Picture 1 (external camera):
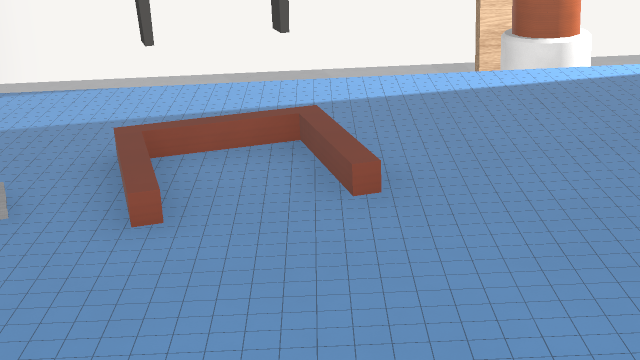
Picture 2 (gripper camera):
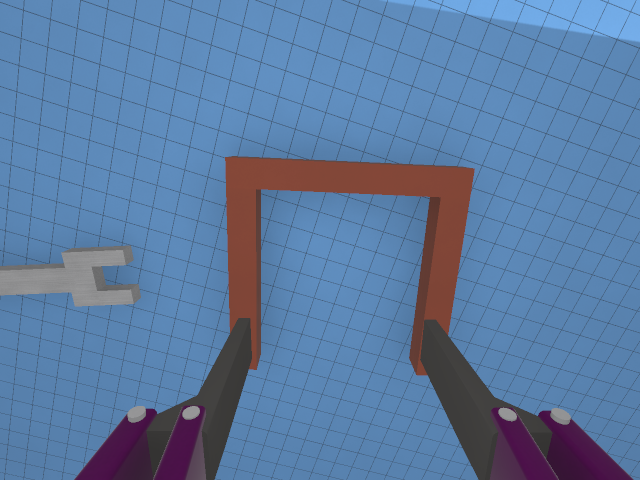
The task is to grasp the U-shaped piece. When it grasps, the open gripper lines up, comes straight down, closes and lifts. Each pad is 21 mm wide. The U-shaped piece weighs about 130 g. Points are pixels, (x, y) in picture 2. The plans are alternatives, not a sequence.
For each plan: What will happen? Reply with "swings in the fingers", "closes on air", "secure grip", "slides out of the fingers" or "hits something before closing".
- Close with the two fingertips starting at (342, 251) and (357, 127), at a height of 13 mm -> secure grip
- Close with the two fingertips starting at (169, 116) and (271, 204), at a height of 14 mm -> secure grip
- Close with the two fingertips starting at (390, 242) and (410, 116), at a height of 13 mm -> secure grip
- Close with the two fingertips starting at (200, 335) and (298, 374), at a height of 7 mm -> swings in the fingers
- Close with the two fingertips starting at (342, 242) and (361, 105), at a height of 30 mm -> closes on air
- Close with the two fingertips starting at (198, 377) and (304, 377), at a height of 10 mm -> closes on air
